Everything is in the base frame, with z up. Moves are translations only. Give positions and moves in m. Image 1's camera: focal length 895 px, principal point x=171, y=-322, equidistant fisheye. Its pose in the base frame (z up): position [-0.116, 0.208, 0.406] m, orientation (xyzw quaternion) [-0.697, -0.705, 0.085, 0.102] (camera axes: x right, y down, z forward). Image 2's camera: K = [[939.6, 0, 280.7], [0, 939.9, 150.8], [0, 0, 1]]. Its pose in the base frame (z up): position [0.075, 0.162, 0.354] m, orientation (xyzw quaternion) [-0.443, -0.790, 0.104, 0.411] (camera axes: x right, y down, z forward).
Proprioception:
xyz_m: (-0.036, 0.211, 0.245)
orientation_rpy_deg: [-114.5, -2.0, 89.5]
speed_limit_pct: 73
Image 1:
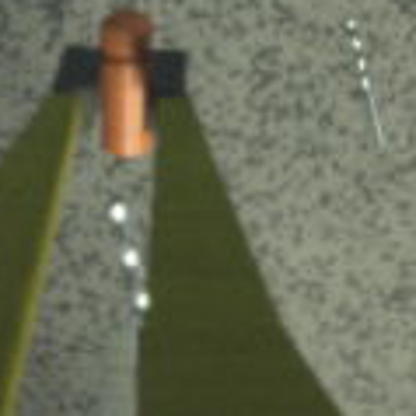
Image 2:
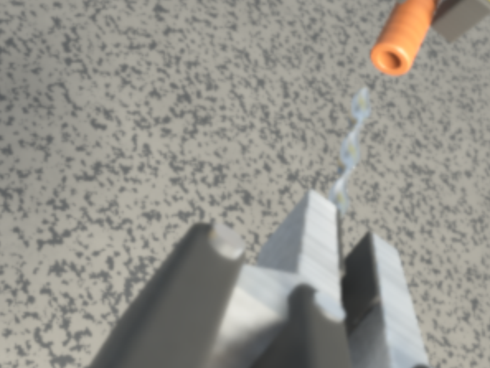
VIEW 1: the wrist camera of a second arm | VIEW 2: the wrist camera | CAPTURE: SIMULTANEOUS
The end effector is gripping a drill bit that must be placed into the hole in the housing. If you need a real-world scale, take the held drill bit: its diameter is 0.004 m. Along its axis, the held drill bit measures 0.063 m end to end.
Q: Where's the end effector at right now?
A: (-0.036, 0.211, 0.245)

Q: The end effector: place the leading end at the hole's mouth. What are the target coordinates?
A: (-0.047, 0.213, 0.247)

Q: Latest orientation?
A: [-114.5, -2.0, 89.5]
